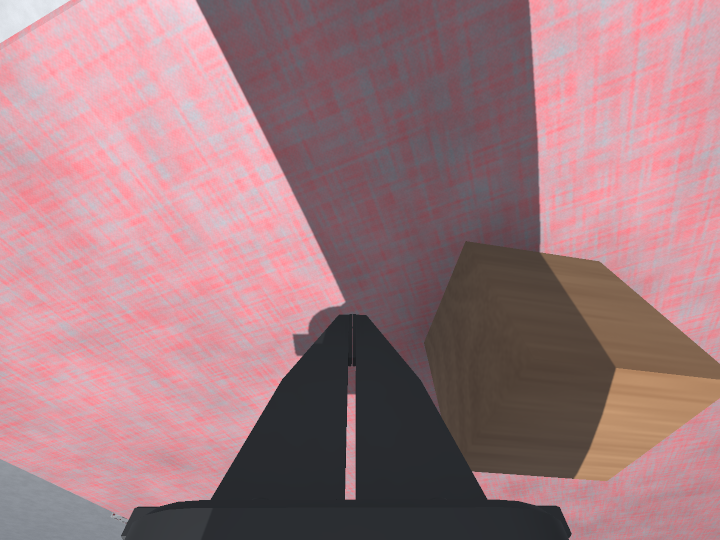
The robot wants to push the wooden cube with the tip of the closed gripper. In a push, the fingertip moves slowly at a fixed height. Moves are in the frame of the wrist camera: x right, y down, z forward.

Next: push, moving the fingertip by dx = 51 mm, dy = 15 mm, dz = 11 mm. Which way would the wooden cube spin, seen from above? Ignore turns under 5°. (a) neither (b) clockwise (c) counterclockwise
c

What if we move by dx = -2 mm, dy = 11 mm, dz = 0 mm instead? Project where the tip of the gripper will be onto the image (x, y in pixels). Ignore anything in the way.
(347, 344)

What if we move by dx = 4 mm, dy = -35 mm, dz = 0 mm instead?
(361, 237)
